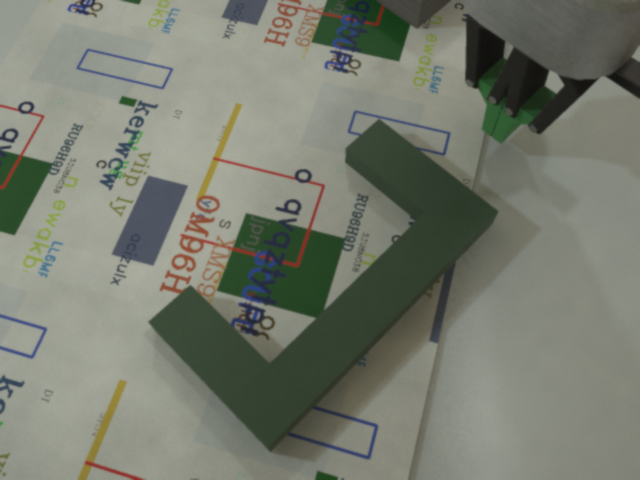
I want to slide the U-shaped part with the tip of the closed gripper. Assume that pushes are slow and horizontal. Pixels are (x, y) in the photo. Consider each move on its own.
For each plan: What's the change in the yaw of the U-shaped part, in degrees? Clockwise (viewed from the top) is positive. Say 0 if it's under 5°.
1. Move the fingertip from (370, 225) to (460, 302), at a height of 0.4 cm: 27
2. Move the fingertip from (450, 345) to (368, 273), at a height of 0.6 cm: -6
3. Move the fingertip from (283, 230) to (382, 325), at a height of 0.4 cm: 0
